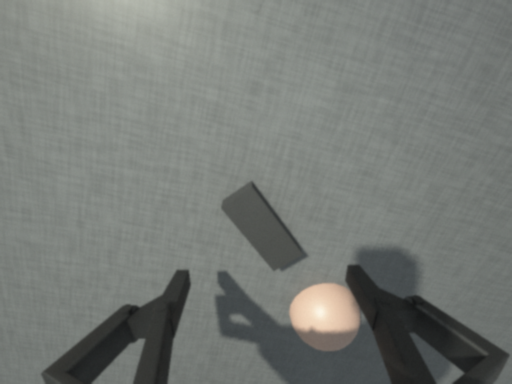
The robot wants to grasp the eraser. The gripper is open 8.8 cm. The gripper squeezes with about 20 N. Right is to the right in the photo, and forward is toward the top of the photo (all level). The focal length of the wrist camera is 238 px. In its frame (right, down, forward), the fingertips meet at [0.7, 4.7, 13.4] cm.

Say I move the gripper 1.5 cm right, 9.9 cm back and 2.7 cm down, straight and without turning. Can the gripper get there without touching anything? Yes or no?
No

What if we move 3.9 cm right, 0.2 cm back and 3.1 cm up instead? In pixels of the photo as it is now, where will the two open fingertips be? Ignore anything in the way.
[262, 326] and [455, 319]

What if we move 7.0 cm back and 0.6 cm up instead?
[198, 371] and [335, 366]
